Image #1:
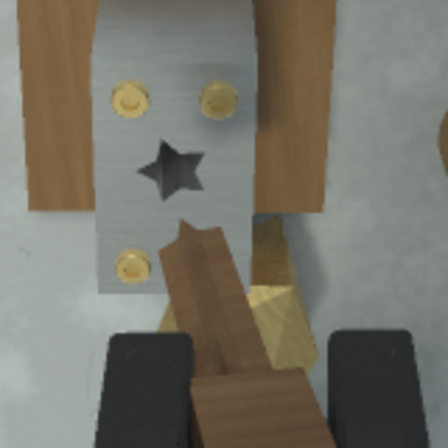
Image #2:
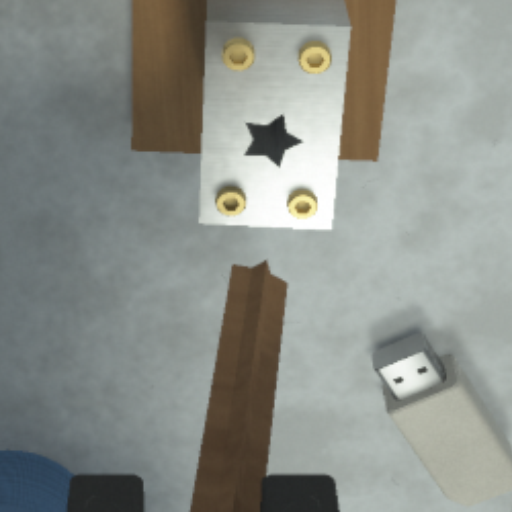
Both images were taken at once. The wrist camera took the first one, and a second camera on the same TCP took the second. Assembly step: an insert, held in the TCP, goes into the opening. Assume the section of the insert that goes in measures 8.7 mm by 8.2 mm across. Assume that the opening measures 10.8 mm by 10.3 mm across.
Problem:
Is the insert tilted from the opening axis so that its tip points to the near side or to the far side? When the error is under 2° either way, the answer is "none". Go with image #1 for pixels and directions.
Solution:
far side
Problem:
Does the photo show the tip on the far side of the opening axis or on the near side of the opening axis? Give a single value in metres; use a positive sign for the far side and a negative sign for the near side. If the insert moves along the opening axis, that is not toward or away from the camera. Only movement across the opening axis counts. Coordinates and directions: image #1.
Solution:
-0.0061
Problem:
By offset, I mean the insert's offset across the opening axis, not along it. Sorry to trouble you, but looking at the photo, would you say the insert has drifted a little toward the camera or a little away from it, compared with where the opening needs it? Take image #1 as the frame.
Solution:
toward
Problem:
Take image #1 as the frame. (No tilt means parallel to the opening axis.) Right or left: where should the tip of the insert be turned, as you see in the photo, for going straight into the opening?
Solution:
right
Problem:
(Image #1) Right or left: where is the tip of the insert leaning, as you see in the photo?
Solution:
left
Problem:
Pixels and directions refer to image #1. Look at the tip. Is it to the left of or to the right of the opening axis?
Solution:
right
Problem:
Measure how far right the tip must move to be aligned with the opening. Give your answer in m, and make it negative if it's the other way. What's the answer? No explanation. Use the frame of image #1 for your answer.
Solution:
-0.0028
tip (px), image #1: (193, 248)
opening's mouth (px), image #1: (173, 171)
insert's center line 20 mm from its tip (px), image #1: (214, 316)
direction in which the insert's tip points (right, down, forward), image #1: [-0.19, -0.36, 0.91]
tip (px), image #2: (257, 279)
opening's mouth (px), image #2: (271, 140)
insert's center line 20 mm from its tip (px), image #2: (241, 391)
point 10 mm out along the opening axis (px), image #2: (273, 171)
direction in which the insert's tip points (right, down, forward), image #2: [0.18, -0.54, 0.82]
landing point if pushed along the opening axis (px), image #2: (252, 170)
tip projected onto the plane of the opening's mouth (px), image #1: (193, 135)
